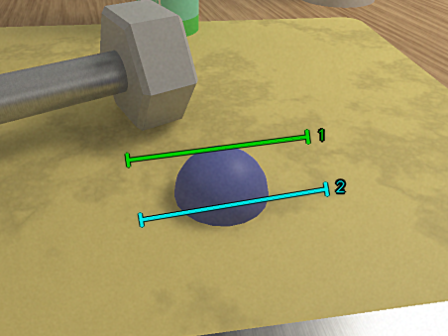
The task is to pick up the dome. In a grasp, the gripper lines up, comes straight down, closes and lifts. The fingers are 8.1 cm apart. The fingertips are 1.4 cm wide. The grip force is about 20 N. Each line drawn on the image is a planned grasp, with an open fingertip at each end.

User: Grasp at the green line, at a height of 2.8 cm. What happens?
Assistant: The fingers miss it, and close on air.
